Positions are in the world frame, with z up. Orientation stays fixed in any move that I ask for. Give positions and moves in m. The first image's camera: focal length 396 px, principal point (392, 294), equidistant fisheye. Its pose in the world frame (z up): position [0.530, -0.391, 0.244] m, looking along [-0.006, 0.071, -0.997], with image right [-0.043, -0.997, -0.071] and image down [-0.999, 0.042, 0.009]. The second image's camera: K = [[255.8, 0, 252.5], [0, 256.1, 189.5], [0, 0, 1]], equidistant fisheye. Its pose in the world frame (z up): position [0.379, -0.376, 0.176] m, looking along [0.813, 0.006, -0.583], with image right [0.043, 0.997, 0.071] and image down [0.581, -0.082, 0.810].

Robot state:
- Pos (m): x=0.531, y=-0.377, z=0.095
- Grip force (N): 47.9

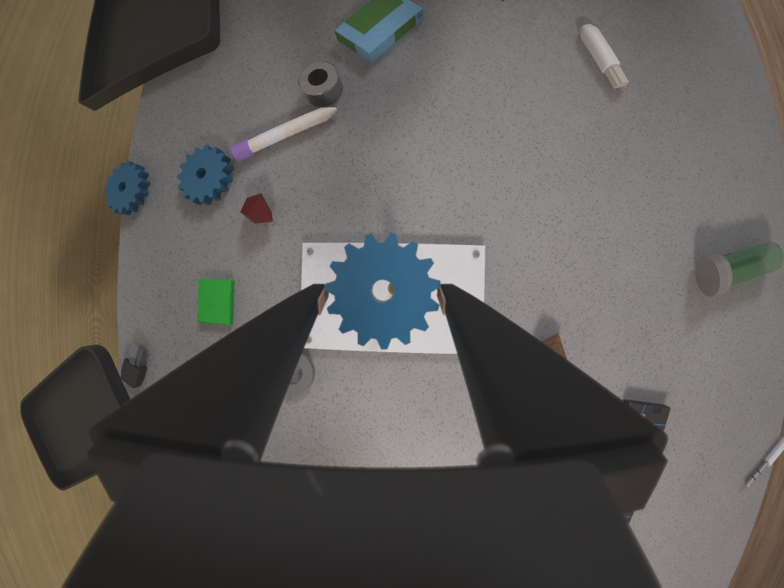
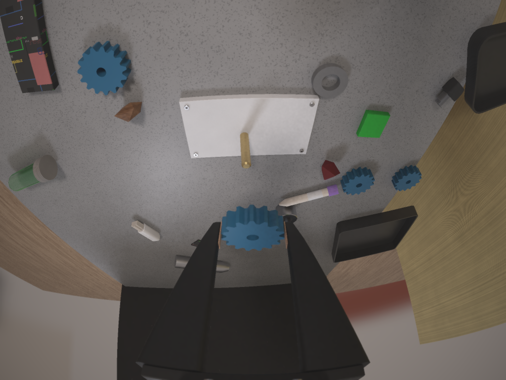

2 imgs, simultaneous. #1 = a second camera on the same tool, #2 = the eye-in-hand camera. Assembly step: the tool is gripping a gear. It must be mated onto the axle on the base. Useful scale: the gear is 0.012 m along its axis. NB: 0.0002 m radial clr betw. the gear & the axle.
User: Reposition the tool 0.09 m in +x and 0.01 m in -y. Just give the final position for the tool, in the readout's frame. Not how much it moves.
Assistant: x=0.621, y=-0.387, z=0.095
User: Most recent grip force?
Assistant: 47.9 N
